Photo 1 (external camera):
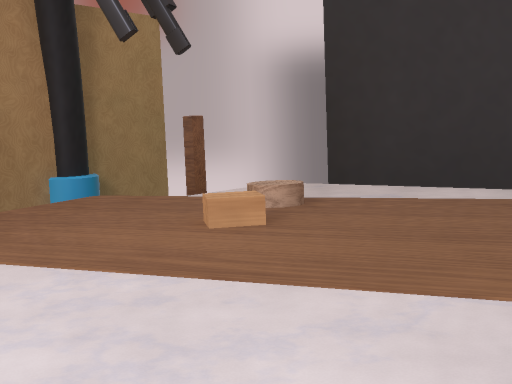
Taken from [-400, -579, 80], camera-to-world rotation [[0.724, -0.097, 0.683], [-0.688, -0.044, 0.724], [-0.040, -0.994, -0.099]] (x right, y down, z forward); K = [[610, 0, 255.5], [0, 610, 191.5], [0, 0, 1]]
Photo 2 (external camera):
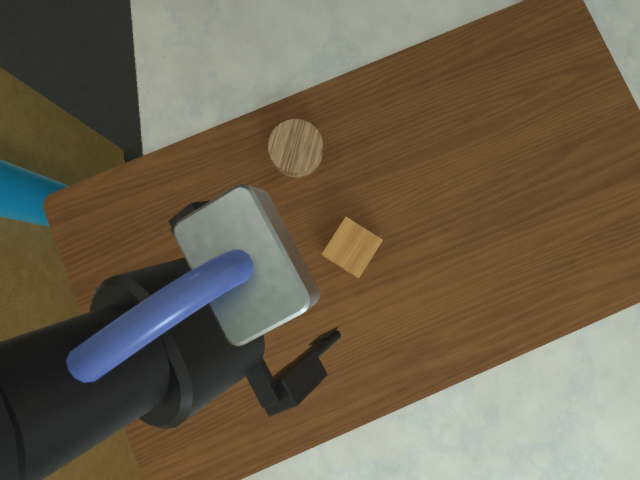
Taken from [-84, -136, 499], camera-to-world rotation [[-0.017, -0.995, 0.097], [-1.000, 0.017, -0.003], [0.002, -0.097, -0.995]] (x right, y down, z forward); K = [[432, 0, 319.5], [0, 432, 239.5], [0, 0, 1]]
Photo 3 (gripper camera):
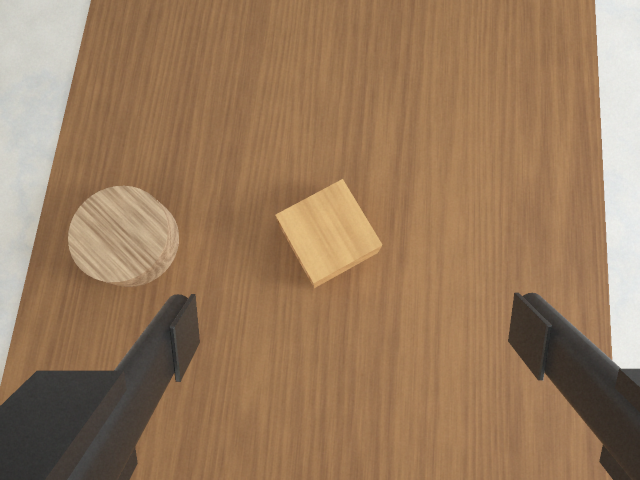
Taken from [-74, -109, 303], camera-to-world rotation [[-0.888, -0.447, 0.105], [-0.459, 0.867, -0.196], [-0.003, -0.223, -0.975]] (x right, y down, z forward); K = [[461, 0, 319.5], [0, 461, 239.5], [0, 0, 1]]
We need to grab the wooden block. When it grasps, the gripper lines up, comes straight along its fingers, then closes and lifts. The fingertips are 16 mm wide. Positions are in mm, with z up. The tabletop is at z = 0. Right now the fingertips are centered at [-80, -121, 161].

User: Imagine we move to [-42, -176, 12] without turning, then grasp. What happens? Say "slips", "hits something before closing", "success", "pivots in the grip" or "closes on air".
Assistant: success

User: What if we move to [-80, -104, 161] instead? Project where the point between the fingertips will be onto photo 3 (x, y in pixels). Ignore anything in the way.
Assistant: [328, 369]
